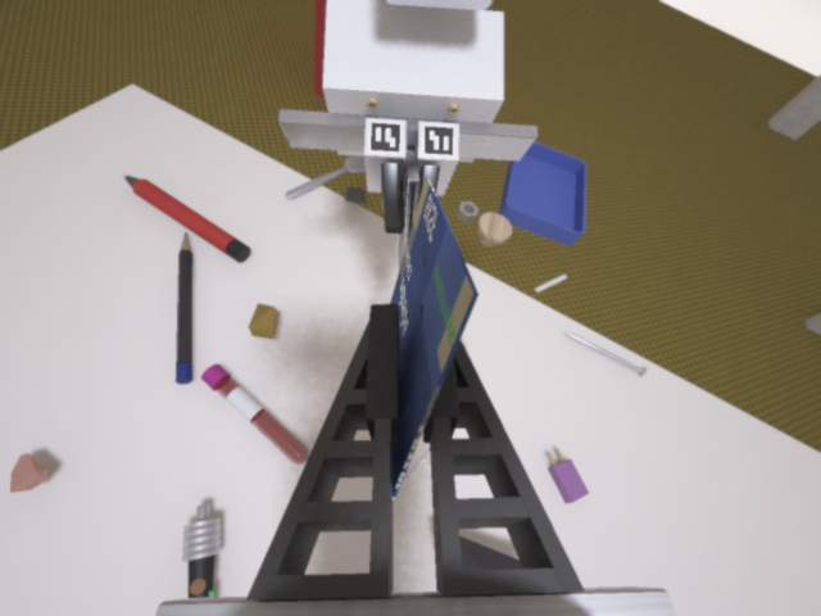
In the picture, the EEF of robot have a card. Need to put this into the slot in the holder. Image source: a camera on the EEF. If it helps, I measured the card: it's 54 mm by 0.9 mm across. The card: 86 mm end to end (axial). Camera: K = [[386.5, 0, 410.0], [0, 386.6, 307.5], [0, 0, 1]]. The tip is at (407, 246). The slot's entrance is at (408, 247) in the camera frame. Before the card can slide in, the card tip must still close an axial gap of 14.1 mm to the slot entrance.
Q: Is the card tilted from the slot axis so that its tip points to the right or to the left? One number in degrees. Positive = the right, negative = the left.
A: -1
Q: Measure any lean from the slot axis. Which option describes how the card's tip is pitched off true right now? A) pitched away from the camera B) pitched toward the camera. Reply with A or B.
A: A
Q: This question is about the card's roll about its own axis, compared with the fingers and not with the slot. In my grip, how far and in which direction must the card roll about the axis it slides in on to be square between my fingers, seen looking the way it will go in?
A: 16° counterclockwise
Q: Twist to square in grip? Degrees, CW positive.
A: -16°
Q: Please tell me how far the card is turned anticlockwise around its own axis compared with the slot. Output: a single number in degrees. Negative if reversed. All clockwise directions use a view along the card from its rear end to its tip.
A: -12
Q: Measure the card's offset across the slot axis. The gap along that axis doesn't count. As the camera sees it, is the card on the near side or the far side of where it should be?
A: the near side
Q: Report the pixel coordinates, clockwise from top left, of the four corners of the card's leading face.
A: (425, 179), (427, 179), (392, 303), (389, 303)
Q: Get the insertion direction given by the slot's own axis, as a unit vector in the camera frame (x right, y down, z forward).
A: [-0.04, -0.59, 0.80]
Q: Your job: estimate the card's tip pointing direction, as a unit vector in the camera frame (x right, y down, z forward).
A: [-0.05, -0.51, 0.86]
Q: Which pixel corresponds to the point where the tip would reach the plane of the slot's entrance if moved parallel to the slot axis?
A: (405, 230)
